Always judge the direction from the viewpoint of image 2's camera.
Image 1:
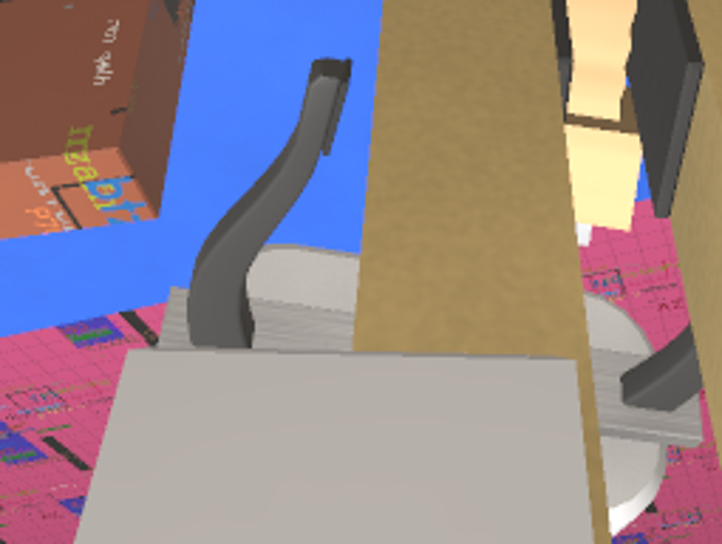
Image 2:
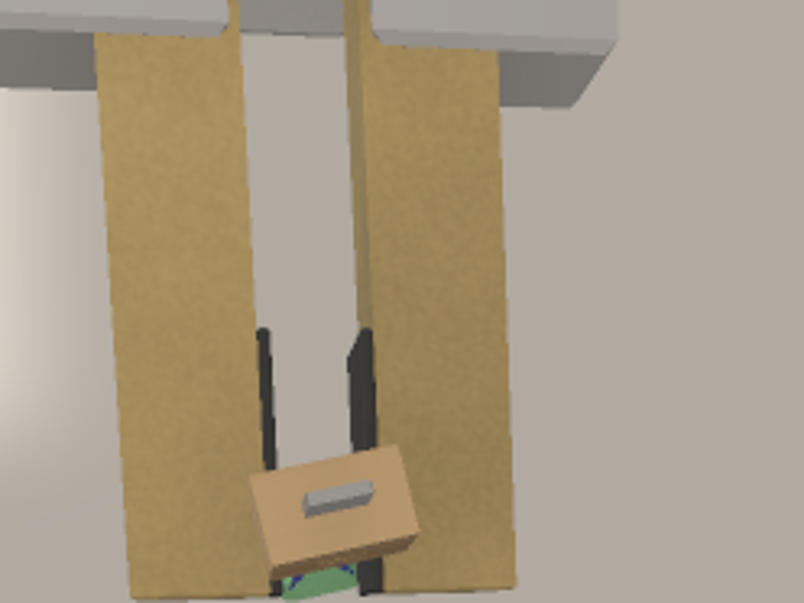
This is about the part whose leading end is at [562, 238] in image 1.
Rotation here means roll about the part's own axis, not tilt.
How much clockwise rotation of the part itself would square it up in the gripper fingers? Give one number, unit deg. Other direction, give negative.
+11

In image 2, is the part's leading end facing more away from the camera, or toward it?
Toward

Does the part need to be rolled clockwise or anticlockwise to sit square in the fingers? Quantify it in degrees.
Clockwise, 11 degrees

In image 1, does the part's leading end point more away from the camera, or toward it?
Away
